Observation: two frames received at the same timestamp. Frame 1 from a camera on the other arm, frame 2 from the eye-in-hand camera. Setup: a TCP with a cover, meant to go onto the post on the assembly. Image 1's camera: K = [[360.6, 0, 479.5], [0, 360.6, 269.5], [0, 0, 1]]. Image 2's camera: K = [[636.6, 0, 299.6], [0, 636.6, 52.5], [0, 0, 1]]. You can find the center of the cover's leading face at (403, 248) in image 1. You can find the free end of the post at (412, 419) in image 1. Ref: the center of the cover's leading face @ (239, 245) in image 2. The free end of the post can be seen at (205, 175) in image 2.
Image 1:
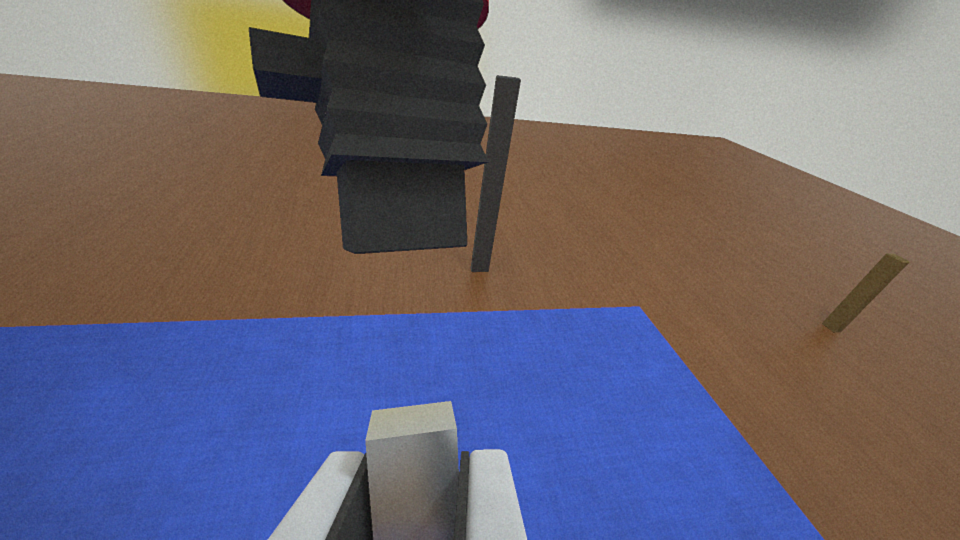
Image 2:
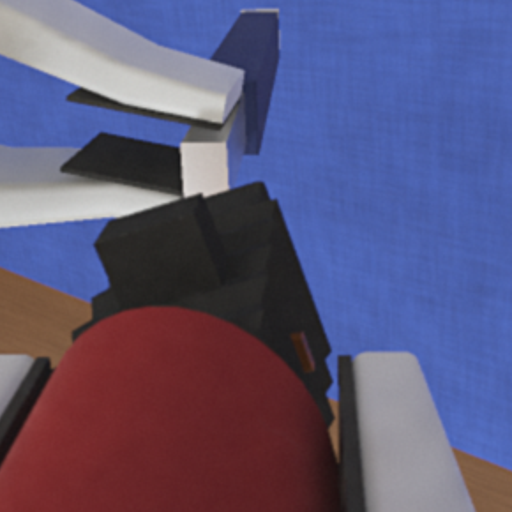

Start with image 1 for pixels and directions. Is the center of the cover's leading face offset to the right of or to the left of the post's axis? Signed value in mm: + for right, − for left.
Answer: 0.4
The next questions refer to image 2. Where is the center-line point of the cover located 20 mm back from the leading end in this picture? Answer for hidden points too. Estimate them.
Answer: (219, 338)
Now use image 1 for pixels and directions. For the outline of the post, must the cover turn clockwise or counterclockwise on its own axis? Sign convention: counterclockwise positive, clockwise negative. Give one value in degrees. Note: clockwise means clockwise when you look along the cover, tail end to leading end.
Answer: -17
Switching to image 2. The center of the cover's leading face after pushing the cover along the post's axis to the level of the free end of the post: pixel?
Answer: (254, 174)
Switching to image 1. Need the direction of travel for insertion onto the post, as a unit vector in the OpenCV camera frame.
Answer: [0.04, 0.99, 0.13]
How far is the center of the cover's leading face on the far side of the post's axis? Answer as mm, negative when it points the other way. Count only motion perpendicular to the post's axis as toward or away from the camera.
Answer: 8.9
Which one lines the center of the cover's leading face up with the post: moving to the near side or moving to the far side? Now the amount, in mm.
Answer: Near side, 8.9 mm
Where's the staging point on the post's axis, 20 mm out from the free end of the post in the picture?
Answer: (403, 286)
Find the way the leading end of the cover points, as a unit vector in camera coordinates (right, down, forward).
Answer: [0.04, 0.99, 0.13]
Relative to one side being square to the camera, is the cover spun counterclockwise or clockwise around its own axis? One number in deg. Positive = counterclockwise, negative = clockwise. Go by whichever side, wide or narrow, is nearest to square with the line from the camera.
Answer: 15
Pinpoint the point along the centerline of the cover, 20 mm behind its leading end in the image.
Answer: (395, 120)
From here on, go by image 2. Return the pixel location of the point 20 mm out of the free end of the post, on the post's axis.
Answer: (183, 229)
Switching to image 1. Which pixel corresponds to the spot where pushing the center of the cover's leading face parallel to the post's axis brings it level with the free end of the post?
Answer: (412, 391)
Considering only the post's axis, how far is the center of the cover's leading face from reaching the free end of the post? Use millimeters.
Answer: 24.8 mm
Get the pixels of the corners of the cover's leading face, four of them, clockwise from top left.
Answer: (342, 249), (439, 243), (469, 246), (353, 254)
